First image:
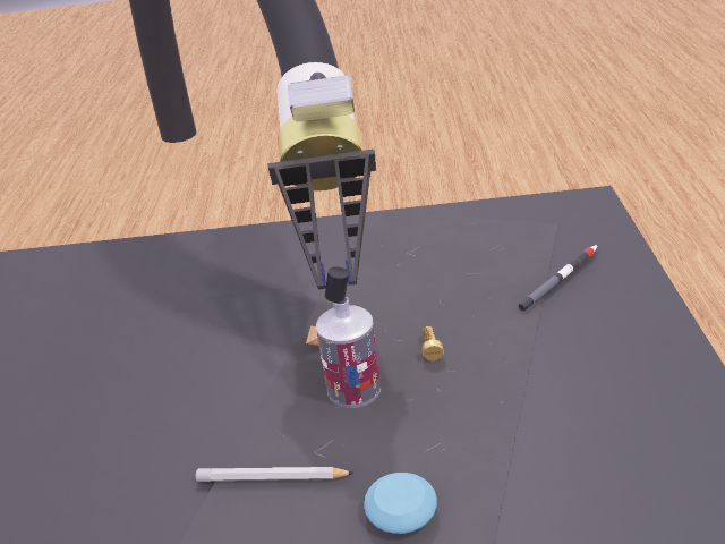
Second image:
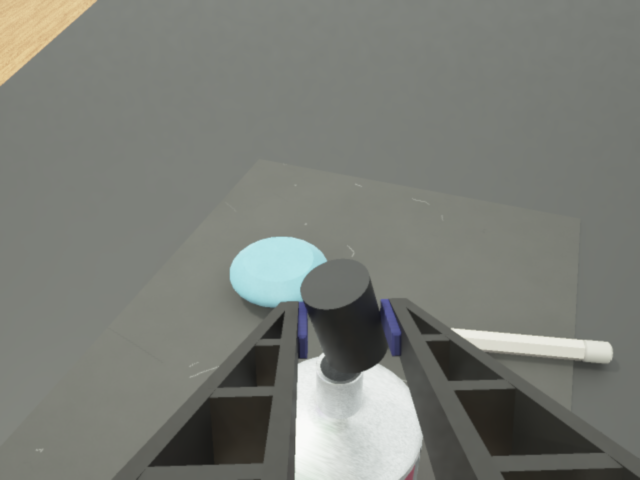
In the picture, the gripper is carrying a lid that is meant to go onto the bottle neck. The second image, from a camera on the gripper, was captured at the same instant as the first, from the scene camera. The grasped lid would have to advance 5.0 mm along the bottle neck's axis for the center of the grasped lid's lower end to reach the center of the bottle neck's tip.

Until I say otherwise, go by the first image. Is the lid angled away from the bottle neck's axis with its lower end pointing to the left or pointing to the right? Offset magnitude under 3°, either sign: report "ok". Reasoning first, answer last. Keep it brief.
Lower end at (334, 296)
20 mm back along its center line: (337, 275)
If it were straight, that would be at (331, 276)
The difference has a component of 6.2 px to the right
At about 1.29 px/mm, that's 6.2 / 1.29 = 4.8 mm
Its tail end leans asin(4.8 / 20) = 14° that way, so its lower end points to the left
Answer: left
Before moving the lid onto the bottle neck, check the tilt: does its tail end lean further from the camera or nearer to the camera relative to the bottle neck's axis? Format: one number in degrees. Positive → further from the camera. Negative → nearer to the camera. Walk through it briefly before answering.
Lower end at (334, 296)
20 mm back along its center line: (337, 275)
If it were straight, that would be at (331, 276)
The difference has a component of 0.0 px nearer to the camera
At about 0.71 px/mm, that's 0.0 / 0.71 = 0.0 mm
Its tail end leans asin(0.0 / 20) = 0° that way
Answer: 0
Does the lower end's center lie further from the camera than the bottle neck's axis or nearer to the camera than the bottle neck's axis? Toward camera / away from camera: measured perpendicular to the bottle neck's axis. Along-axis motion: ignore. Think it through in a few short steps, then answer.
The first image: lower end at (334, 296), bottle neck at (340, 300)
The second image: lower end at (356, 347), bottle neck at (339, 365)
Let g be the gap along the axis, d the offset away from the first image's camera, and s the offset to the right in the first image
s ≈ -4.2 mm
In the first image it looks 3.3 mm out along the axis: 0.82 g + 0.58 d = 3.3
In the second image it looks 4.4 mm out along the axis: 0.64 g - 0.76 d - 0.07 s = 4.4
Solving: g = 4.9 mm, d = -1.3 mm
Answer: nearer
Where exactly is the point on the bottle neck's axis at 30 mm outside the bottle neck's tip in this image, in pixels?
(336, 268)
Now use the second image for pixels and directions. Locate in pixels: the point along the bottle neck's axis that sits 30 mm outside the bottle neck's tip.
(340, 277)
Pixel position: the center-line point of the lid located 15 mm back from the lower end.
(342, 306)
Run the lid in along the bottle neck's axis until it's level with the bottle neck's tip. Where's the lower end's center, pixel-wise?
(355, 360)
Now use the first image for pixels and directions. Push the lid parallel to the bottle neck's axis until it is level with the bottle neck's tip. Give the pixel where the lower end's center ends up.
(335, 301)
